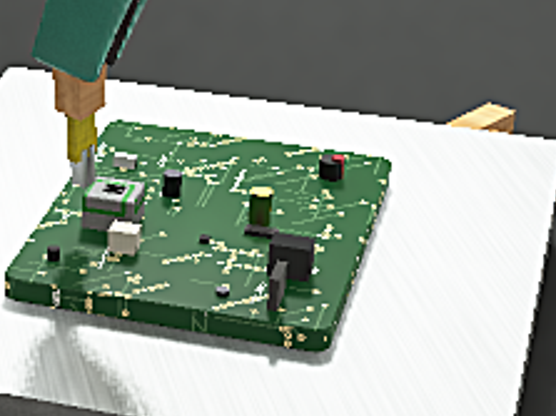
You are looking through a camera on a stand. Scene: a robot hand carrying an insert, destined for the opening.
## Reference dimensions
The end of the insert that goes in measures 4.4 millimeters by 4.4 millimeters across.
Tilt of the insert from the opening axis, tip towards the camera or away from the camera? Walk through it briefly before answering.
If it were straight, the insert would be seen about 66° from end-on
It's seen about 59° from end-on
Its top leans 66 - 59 = 7° towards the camera, so its tip points away from the camera
Answer: Away
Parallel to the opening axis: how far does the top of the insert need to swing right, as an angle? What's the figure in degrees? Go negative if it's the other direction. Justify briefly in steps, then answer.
Tip at (83, 182)
20 mm back along its center line: (80, 113)
If it were straight, that would be at (87, 109)
The difference has a component of 6.0 px left
At about 4.06 px/mm, that's 6.0 / 4.06 = 1.5 mm
Its top leans asin(1.5 / 20) = 4° that way, so its tip points right
Answer: 4
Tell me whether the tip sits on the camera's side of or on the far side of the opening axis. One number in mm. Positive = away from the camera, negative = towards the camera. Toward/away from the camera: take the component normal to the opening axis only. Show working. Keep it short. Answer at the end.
Tip at (83, 182), opening at (114, 189)
Gap along the axis ≈ 4.3 mm
Pushed straight in, it lands at (82, 198)
Its miss has a component of 10.6 px towards the camera
Scale that way ≈ 1.64 px/mm
Offset = 10.6 / 1.64 = 6.5 mm
Answer: -6.5
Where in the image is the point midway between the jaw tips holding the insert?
(74, 59)
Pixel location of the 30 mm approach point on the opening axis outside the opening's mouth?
(120, 80)
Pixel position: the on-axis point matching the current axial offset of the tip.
(115, 173)
